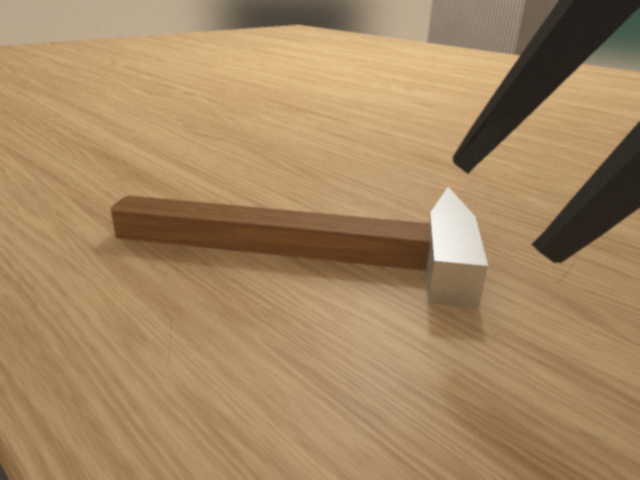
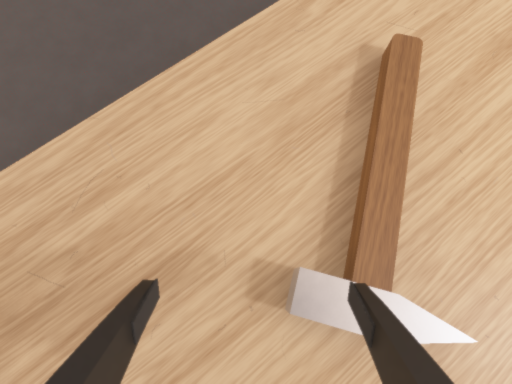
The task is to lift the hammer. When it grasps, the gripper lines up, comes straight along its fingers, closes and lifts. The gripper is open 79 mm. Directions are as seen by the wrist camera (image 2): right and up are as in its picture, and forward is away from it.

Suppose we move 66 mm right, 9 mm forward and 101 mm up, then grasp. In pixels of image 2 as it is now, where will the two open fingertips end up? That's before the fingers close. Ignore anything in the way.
(313, 56) and (489, 59)

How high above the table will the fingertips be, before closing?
90 mm

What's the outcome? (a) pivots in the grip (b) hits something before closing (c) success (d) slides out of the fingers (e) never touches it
e

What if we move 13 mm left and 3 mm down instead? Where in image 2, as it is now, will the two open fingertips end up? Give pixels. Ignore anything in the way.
(126, 294) and (316, 297)

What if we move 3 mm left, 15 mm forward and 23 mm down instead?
(163, 325) and (330, 327)
